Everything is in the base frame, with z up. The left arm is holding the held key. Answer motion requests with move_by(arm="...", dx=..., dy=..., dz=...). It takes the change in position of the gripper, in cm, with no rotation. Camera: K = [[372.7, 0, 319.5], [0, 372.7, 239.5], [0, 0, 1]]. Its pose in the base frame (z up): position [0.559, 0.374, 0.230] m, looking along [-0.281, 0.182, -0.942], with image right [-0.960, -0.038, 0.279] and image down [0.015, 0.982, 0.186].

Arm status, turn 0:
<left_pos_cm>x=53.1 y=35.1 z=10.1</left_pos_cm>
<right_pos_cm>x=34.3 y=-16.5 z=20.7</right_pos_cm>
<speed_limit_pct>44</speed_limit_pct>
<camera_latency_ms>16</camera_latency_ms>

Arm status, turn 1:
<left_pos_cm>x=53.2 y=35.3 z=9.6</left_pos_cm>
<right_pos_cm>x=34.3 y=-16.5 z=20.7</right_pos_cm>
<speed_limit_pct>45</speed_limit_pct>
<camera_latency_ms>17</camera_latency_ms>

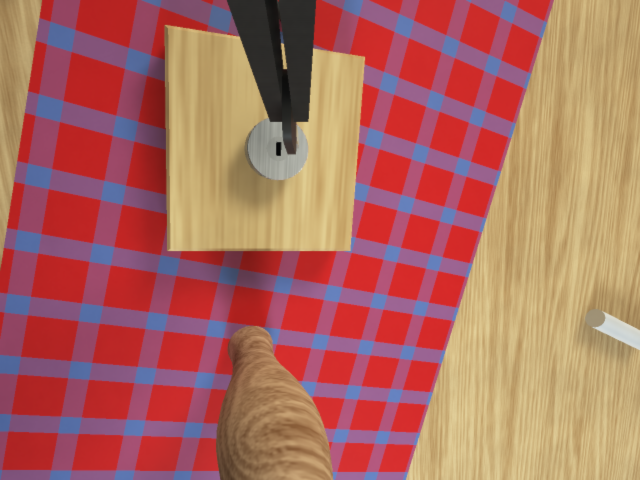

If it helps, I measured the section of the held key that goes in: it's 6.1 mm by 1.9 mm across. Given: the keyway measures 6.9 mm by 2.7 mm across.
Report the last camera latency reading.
17 ms
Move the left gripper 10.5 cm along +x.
move_by(arm="left", dx=10.5, dy=0.0, dz=0.0)
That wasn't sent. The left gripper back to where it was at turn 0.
move_by(arm="left", dx=-0.1, dy=-0.2, dz=0.5)
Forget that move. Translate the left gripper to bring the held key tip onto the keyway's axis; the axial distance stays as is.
move_by(arm="left", dx=0.3, dy=0.1, dz=0.0)
